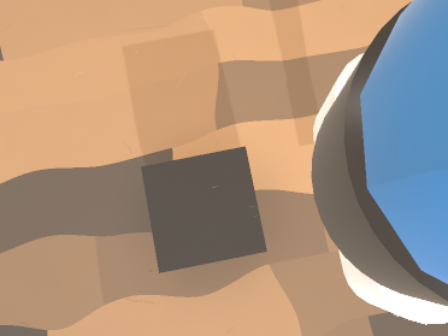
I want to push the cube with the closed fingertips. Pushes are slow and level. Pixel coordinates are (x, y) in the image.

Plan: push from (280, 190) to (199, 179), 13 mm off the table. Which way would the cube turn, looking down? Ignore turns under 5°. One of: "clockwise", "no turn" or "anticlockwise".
anticlockwise
